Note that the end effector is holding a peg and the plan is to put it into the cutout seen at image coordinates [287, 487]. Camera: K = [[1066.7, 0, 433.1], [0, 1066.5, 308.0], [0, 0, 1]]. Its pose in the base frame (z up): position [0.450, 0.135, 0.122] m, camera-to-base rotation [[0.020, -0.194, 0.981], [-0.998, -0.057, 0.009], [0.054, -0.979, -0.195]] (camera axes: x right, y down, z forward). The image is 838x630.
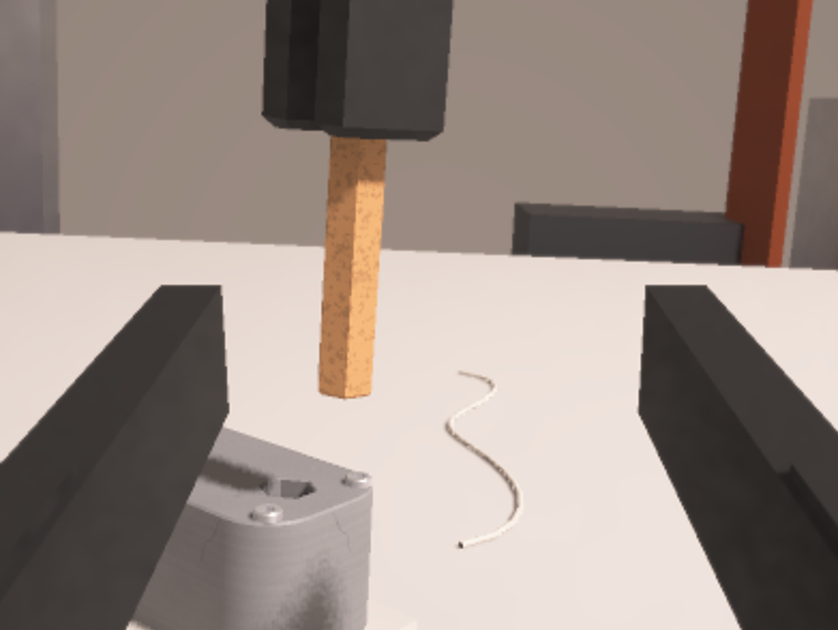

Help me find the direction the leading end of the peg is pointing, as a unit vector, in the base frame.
[0.01, 0.02, -1.00]
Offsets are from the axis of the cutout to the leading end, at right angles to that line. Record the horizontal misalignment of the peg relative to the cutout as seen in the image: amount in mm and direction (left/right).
10.2 mm right
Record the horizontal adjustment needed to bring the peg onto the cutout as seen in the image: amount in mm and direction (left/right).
10.2 mm left
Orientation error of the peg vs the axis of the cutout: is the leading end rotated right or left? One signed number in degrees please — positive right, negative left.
-1.0
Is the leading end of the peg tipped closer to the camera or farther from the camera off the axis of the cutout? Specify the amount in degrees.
farther, 0.5 degrees
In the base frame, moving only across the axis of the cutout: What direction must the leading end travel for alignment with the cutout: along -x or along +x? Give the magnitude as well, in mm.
+x, 11.3 mm
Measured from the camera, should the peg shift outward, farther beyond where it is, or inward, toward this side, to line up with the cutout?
Outward
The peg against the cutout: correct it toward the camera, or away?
away
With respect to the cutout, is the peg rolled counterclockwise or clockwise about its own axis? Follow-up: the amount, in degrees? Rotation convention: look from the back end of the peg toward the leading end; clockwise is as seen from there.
clockwise, 15.8 degrees
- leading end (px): (343, 391)
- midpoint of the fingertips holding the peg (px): (349, 134)
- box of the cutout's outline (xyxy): [260, 478, 315, 497]
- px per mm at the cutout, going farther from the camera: 1.8
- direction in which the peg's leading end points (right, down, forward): [-0.07, 0.98, 0.20]
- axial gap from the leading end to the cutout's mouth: 24.0 mm
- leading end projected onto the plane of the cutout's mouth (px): (339, 512)
